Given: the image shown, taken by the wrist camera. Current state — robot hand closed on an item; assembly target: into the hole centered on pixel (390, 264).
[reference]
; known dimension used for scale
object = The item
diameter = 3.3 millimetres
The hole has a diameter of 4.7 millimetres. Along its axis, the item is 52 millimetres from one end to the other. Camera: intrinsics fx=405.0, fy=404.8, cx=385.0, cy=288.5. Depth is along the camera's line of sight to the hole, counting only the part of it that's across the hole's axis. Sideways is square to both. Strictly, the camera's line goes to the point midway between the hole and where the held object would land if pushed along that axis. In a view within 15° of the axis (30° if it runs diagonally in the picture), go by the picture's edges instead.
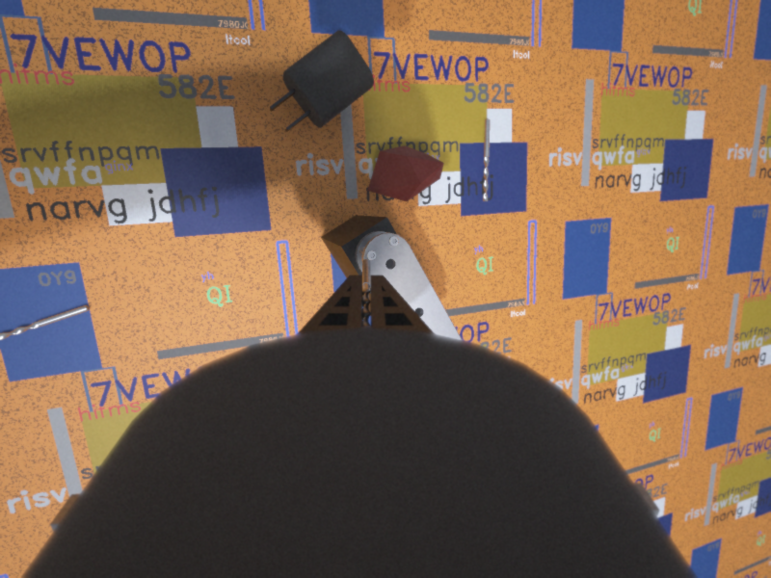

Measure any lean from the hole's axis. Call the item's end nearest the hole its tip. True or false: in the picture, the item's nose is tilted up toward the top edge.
True
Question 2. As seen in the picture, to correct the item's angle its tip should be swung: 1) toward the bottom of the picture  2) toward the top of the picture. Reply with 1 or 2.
1
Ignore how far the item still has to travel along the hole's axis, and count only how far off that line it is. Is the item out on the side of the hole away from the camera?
No
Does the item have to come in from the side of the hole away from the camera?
No
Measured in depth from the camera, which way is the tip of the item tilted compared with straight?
Away from the camera
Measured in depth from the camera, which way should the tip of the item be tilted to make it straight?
Toward the camera
